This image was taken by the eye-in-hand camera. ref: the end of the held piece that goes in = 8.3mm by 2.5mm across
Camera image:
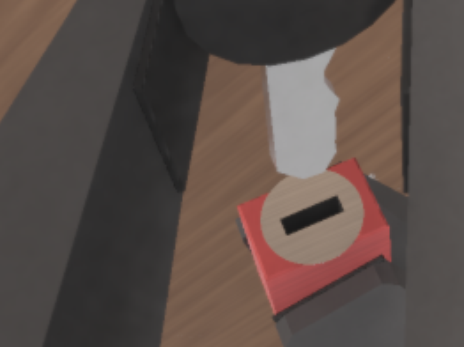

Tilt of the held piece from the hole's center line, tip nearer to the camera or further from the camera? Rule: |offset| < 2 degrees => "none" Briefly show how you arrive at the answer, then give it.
If it were straight, the held piece would be seen about 29° from end-on
It's seen about 36° from end-on
Its back end leans 36 - 29 = 7° further from the camera, so its tip points nearer to the camera
Answer: Nearer
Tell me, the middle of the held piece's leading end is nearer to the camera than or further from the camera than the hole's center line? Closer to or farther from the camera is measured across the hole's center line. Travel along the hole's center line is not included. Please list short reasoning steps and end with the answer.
Tip at (310, 167), hole at (312, 215)
Gap along the axis ≈ 25.1 mm
Pushed straight in, it lands at (326, 256)
Its miss has a component of 42.8 px nearer to the camera
Scale that way ≈ 6.75 px/mm
Offset = 42.8 / 6.75 = 6.3 mm
Answer: Nearer
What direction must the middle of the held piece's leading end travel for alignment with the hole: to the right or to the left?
Left
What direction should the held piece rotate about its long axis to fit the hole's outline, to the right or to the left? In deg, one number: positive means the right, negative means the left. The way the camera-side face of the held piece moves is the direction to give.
1
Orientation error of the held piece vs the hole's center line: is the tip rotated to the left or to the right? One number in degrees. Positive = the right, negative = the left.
-4
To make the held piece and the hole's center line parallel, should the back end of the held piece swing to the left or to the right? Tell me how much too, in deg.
Left, 4 degrees
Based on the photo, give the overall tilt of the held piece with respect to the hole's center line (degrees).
8 degrees
